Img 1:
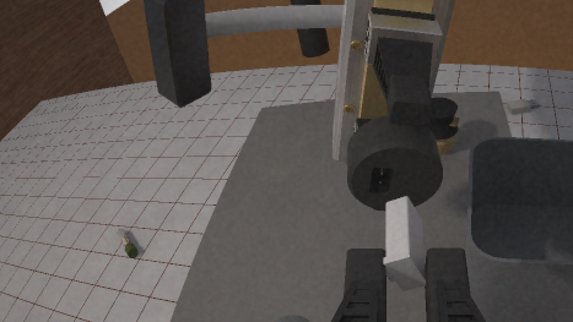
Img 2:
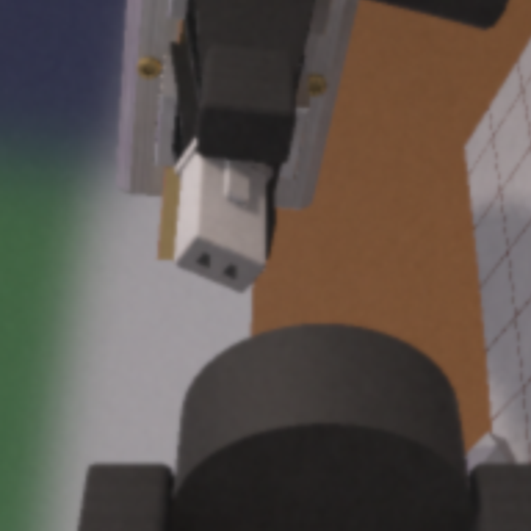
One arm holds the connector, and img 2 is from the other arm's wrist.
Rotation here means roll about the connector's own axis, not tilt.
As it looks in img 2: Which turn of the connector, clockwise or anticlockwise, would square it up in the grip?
Anticlockwise

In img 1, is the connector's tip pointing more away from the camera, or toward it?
Away

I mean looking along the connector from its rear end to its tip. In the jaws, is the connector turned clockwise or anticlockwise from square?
Anticlockwise
